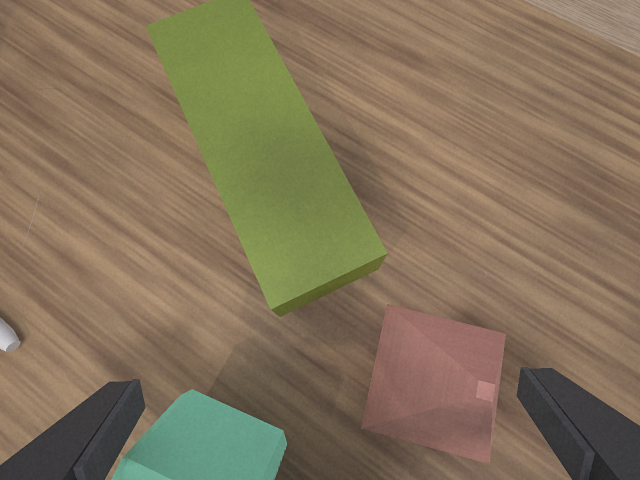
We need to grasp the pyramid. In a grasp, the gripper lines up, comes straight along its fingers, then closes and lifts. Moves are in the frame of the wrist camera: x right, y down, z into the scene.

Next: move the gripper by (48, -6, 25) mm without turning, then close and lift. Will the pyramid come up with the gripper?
No.

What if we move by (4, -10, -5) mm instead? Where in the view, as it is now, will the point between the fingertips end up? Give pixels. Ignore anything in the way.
(345, 357)

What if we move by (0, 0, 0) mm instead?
(329, 386)

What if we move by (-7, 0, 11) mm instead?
(306, 374)

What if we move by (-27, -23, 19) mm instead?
(250, 298)

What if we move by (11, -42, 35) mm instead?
(355, 243)
